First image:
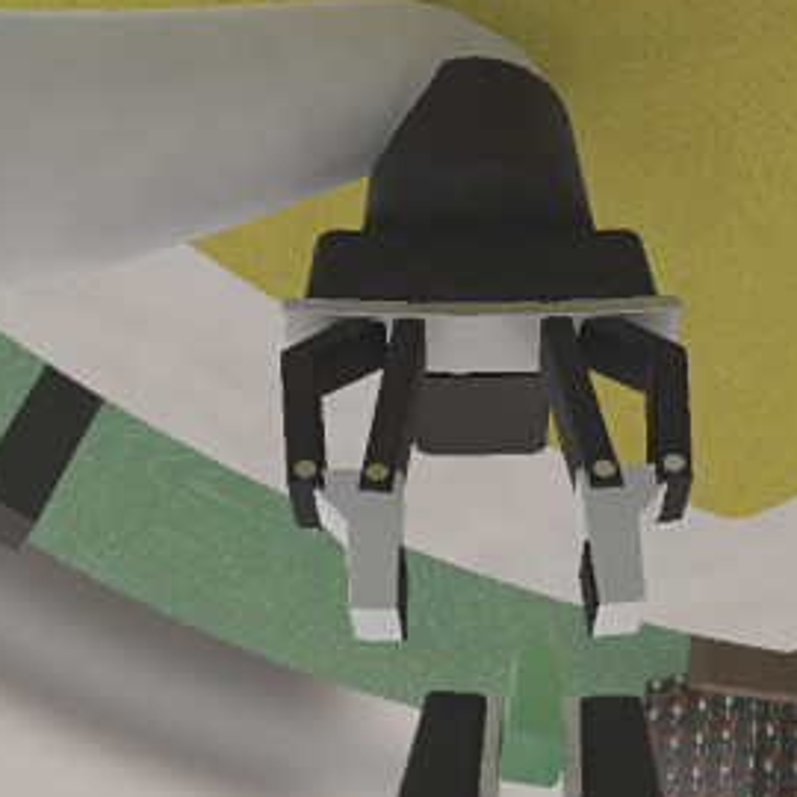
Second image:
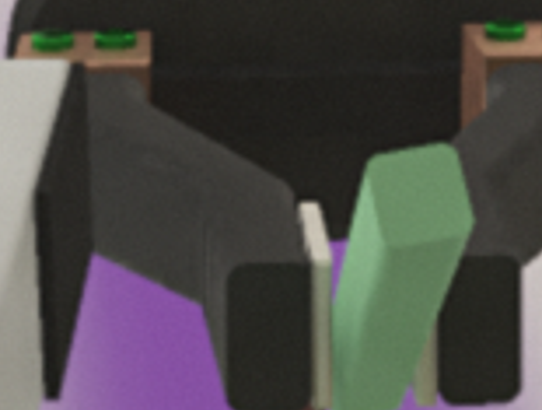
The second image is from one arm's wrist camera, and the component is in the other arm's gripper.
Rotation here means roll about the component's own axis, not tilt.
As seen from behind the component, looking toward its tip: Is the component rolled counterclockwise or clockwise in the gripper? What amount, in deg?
8.9° clockwise
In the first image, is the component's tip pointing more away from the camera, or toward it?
Away
